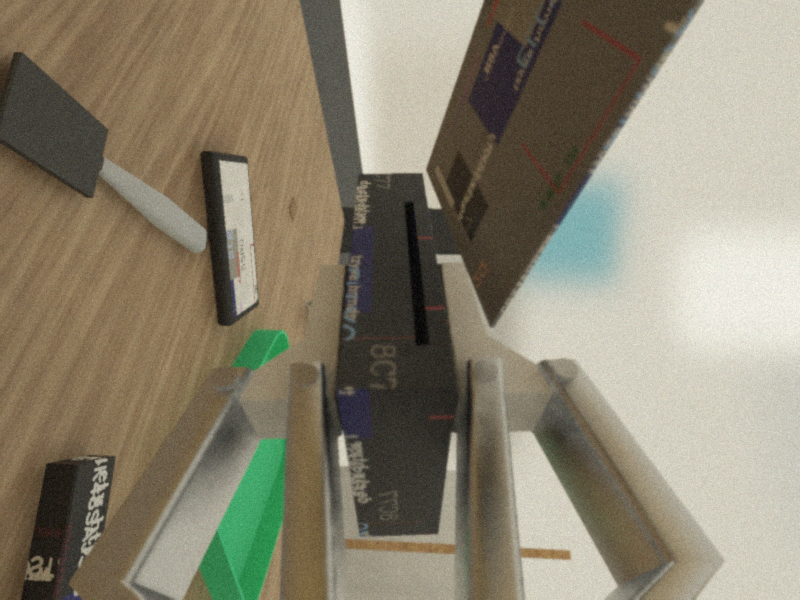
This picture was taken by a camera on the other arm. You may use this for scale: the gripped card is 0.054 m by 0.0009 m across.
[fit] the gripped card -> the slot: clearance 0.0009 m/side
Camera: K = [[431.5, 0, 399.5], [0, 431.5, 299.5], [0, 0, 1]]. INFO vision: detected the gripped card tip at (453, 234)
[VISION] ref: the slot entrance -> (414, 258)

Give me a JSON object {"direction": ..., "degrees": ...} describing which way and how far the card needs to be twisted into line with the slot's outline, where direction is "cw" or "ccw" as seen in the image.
{"direction": "cw", "degrees": 9.4}

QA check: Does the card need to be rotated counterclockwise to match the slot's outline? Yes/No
No

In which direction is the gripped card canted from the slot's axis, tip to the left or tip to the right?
left

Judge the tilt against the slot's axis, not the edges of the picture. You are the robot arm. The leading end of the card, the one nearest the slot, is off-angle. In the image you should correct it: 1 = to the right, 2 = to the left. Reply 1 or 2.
1

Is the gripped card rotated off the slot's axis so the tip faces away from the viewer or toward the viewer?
away

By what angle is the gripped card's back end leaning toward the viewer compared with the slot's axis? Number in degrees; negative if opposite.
3.0

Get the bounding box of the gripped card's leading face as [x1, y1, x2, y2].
[426, 173, 491, 322]

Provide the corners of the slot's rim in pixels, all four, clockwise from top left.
(404, 201), (413, 201), (429, 345), (415, 345)

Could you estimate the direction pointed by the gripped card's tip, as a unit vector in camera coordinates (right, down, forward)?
[-0.26, 0.68, 0.68]

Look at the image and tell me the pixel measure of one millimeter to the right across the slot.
4.3

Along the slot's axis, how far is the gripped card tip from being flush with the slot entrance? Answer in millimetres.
6.7 mm

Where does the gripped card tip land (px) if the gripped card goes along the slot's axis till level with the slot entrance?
(451, 259)

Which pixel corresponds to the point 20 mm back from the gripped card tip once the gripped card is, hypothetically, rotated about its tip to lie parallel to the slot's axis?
(461, 145)
